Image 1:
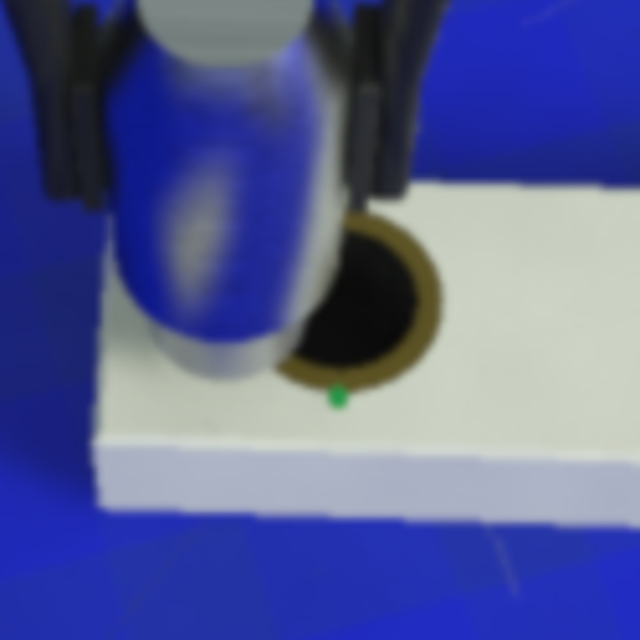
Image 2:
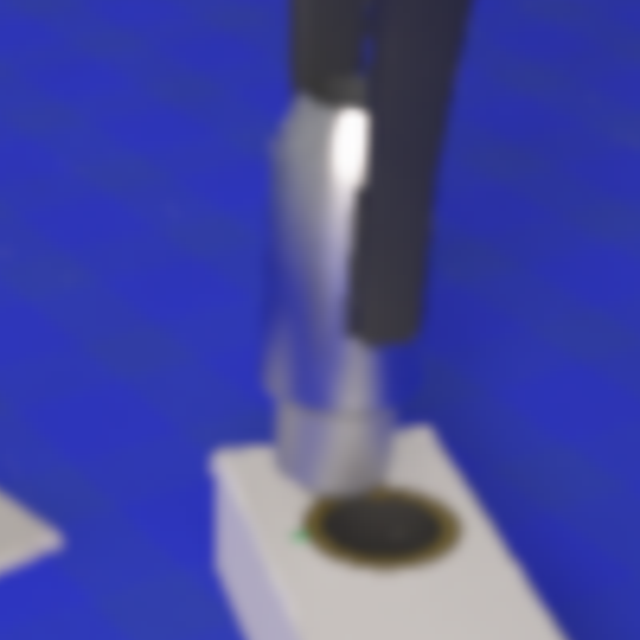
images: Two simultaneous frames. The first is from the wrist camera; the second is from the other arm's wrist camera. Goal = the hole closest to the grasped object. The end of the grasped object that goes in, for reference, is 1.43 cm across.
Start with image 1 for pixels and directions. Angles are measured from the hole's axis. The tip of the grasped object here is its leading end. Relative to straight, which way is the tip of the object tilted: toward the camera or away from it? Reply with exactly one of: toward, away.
toward
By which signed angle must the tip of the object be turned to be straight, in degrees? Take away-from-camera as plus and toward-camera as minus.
+3°
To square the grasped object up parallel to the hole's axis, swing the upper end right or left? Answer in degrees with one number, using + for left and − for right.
0
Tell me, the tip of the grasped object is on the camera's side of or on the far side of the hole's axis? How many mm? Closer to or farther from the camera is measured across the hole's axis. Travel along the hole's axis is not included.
Camera's side, 3.4 mm
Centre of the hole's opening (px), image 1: (339, 298)
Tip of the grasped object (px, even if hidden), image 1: (225, 321)
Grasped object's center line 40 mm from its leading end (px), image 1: (225, 69)
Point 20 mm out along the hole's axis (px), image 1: (350, 192)
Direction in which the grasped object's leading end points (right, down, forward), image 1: [0.00, 0.51, 0.86]
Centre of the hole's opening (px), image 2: (381, 526)
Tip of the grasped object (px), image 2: (331, 478)
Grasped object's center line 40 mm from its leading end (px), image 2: (353, 171)
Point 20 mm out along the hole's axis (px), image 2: (386, 375)
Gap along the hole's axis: 1.0 mm
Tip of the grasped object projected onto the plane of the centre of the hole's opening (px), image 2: (331, 485)
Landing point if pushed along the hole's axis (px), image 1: (225, 326)
